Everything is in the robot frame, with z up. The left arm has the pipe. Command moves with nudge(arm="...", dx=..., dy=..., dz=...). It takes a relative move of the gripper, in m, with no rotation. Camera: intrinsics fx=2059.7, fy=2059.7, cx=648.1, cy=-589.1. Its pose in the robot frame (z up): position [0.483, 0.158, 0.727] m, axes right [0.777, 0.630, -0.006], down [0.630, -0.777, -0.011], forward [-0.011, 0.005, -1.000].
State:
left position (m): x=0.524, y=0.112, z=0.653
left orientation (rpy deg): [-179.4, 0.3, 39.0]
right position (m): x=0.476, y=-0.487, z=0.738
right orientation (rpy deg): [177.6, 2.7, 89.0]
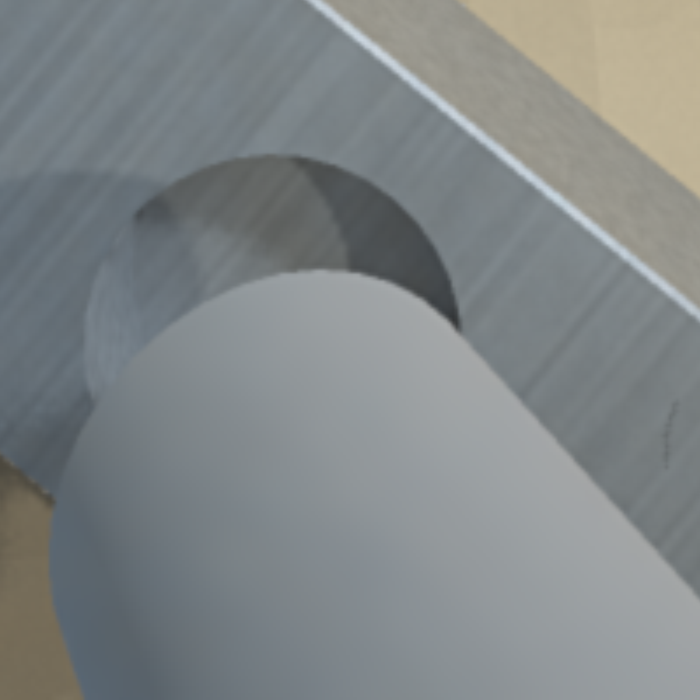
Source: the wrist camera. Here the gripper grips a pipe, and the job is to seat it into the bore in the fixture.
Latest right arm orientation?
[177.6, 2.7, 89.0]
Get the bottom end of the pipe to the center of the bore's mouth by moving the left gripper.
nudge(arm="left", dx=-0.003, dy=-0.005, dz=-0.026)
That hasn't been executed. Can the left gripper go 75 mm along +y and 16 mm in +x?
nudge(arm="left", dx=0.016, dy=0.075, dz=0.000)
